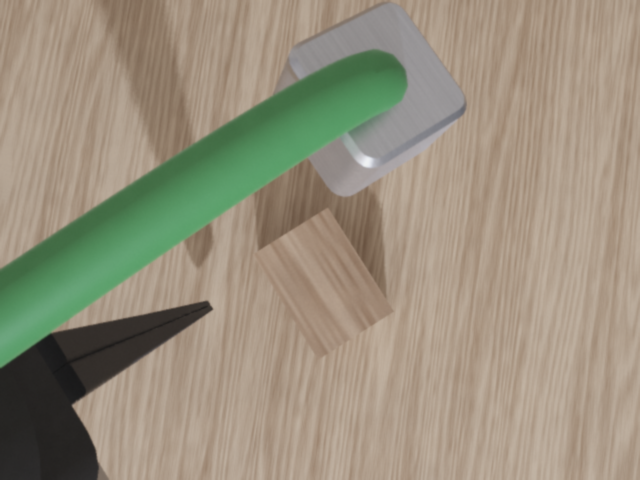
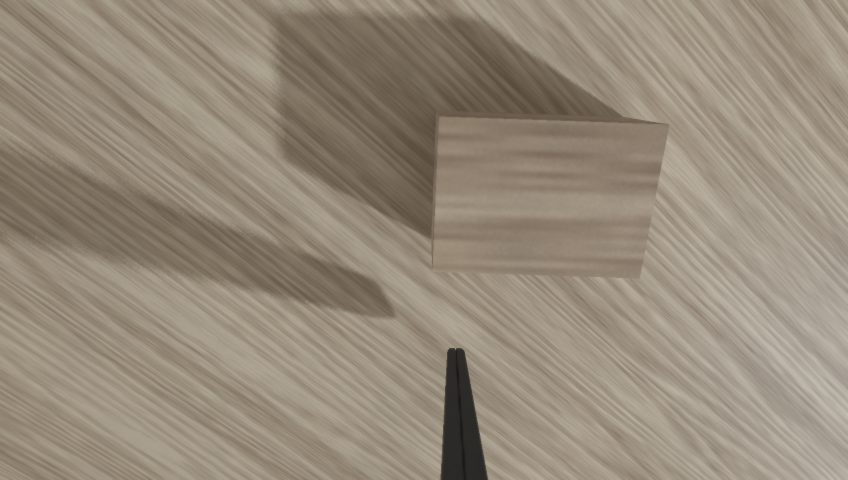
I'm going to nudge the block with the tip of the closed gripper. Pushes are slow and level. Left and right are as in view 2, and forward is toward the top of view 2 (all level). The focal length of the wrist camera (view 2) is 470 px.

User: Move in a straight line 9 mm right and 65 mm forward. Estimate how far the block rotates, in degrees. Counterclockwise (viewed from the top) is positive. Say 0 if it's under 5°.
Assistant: -49
